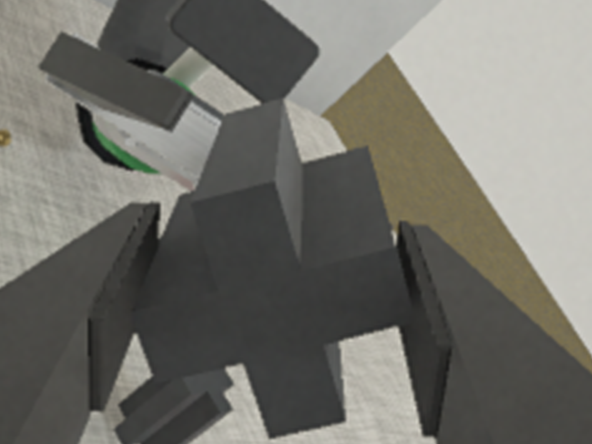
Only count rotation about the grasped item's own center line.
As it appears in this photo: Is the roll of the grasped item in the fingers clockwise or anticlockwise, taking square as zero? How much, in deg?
Anticlockwise, 20°

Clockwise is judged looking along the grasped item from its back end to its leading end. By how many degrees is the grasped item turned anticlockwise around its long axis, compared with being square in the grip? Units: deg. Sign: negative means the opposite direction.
20

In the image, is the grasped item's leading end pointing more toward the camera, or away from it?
Away
